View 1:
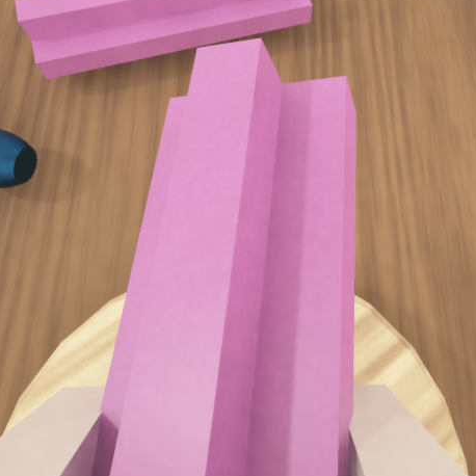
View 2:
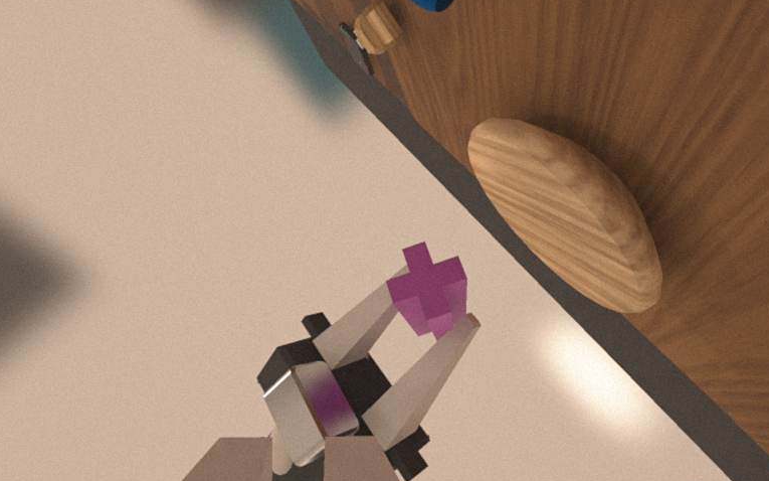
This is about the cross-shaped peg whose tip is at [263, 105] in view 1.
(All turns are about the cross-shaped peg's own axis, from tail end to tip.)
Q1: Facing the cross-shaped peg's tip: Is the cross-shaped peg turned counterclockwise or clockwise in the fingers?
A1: Clockwise
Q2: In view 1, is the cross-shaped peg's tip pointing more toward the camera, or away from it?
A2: Away
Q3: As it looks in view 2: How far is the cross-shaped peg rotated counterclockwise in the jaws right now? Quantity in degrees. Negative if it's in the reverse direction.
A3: -20.0
